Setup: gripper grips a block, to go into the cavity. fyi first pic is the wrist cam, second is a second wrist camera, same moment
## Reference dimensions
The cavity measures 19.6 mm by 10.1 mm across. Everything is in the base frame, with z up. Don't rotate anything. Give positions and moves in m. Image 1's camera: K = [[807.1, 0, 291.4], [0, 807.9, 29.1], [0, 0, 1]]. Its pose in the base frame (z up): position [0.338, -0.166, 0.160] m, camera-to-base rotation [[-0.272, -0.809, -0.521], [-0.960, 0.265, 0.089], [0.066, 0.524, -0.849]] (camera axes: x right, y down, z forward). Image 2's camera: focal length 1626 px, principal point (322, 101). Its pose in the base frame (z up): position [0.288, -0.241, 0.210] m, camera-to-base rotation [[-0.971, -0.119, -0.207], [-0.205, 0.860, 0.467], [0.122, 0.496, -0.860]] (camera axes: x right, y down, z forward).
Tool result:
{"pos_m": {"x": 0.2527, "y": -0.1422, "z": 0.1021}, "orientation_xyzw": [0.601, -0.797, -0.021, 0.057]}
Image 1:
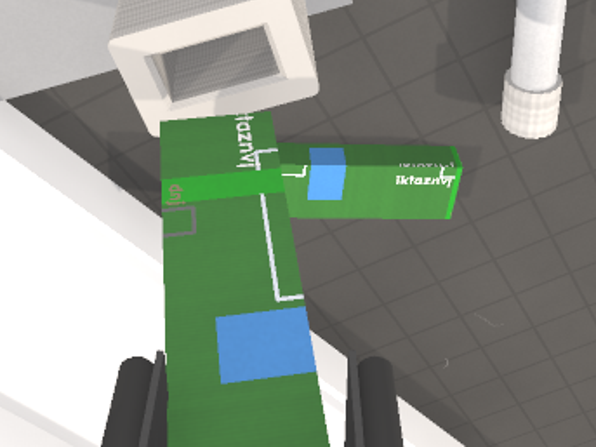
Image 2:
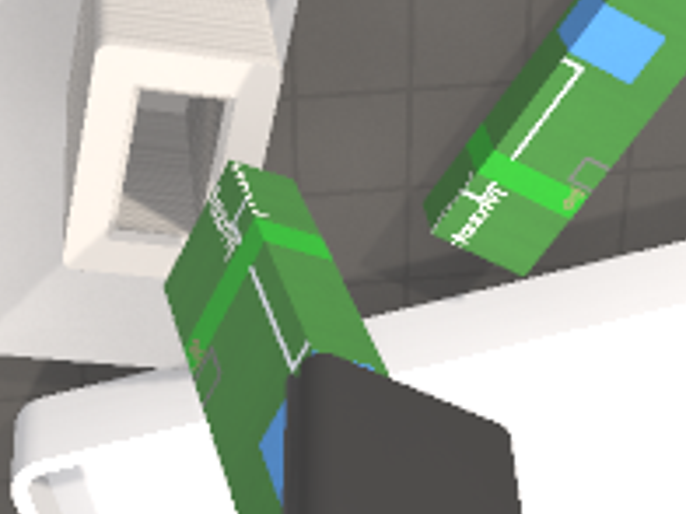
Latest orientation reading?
[0.601, -0.797, -0.021, 0.057]
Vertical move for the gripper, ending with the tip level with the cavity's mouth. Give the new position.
{"x": 0.2527, "y": -0.1422, "z": 0.0935}
